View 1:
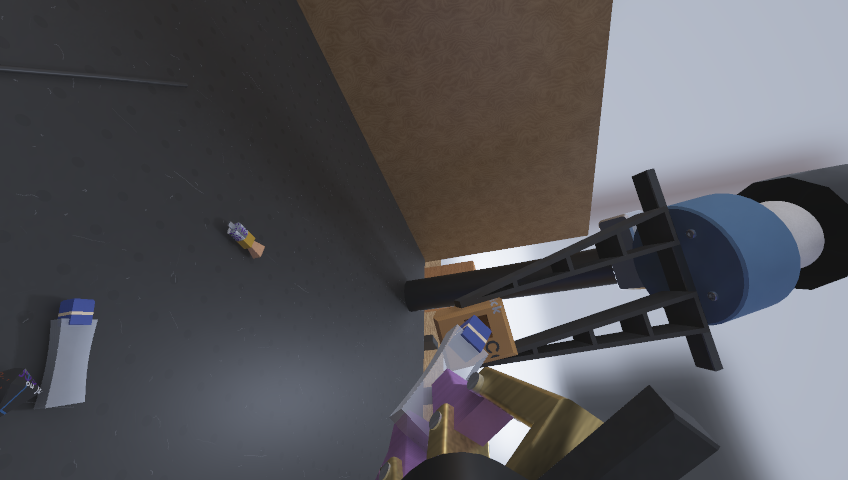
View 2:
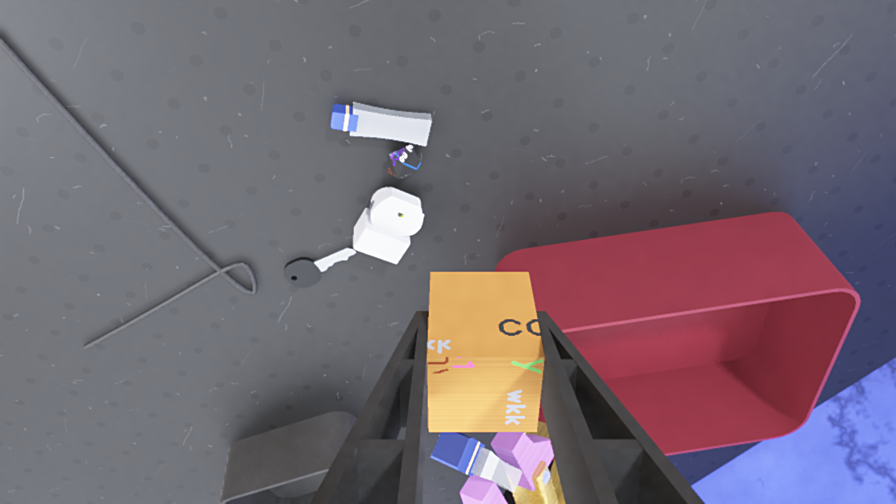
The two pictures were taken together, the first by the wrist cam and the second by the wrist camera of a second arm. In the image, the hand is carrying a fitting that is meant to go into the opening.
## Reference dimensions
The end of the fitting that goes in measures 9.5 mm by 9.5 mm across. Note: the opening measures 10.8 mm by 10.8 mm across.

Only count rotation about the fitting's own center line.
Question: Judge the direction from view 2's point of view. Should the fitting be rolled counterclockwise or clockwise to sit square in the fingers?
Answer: Clockwise

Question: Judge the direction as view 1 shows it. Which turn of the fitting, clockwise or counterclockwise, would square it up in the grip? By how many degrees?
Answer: 3° counterclockwise
